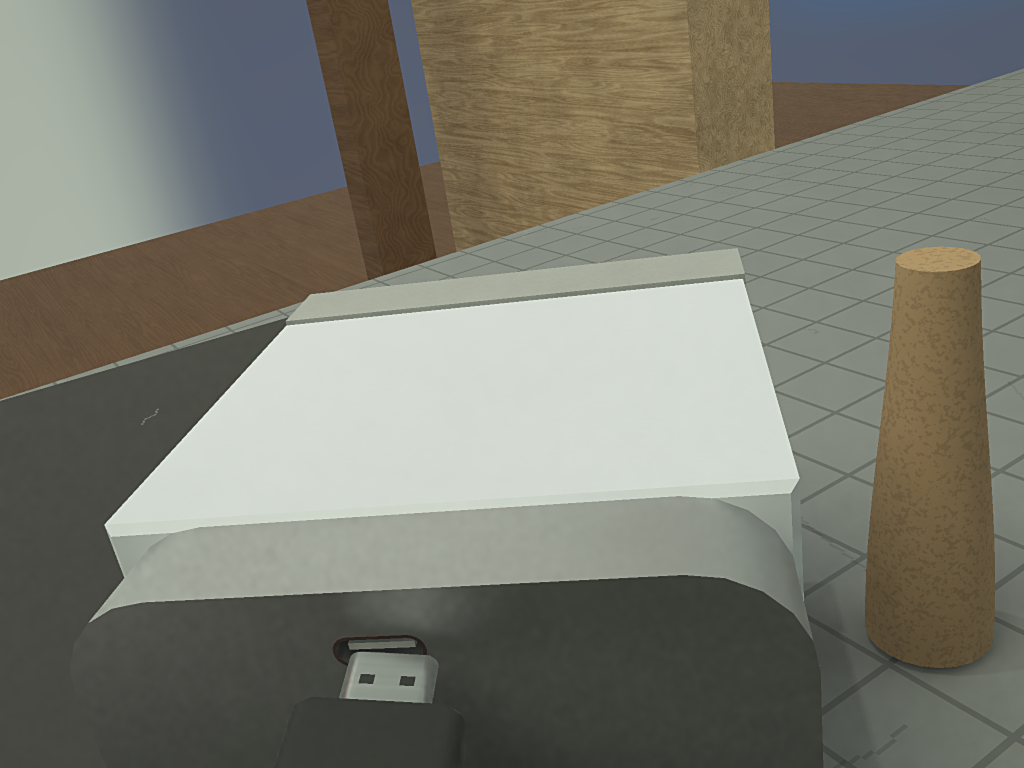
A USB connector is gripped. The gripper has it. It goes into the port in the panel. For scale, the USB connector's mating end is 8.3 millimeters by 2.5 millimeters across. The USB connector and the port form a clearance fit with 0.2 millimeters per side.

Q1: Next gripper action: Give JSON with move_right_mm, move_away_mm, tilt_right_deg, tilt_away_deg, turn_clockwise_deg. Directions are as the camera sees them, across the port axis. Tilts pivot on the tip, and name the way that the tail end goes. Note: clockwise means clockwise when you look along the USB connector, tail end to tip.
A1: {"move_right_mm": -1.7, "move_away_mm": 1.6, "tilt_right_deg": -5, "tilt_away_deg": -6, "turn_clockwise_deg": -9}
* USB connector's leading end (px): (394, 660)
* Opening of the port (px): (379, 650)
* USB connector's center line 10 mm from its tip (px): (373, 753)
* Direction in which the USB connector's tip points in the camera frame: [0.07, -0.54, 0.84]
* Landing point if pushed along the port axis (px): (400, 644)
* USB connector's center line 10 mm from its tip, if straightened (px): (366, 741)
